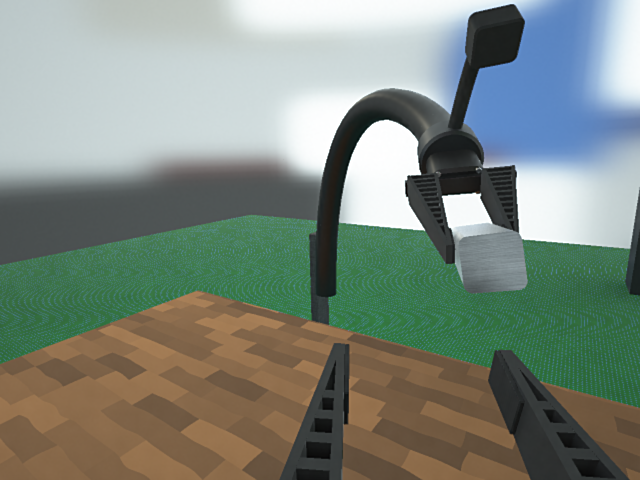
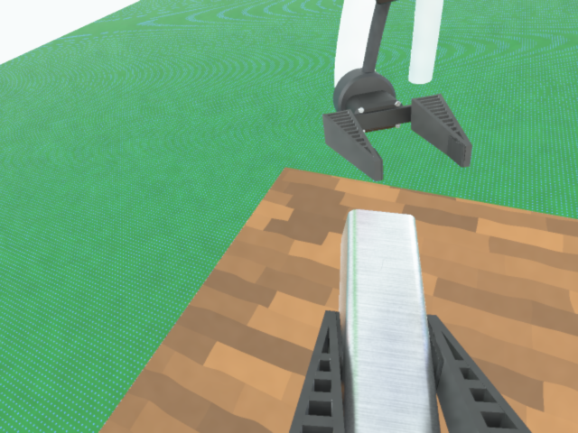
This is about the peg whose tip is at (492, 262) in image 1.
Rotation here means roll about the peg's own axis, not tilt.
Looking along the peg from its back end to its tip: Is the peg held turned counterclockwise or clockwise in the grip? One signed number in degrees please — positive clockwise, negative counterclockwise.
4
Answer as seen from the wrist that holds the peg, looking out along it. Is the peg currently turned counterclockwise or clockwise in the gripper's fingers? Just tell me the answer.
Clockwise
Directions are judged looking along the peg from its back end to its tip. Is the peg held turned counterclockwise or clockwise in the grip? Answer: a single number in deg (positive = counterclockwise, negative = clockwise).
-4
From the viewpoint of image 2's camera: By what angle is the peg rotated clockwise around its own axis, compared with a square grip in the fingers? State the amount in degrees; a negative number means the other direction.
4
